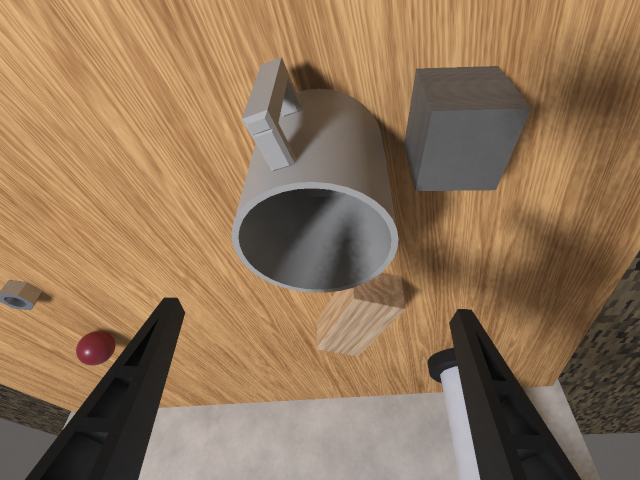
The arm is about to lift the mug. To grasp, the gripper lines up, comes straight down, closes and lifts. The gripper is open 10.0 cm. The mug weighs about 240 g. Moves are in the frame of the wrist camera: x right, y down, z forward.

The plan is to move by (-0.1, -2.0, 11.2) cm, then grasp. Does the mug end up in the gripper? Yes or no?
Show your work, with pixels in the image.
Open fingertips: (244, 245) and (388, 251)
Their height above the table: 5.2 cm
Way in: clear.
The fingers overlap it by 3.7 cm from their tips.
They only catch its edge, so the first finger pushes it aside.
Answer: No

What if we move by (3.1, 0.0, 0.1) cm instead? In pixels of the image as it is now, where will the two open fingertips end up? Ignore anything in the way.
(265, 304) and (534, 315)

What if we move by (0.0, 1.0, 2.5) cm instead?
(204, 317) and (431, 326)
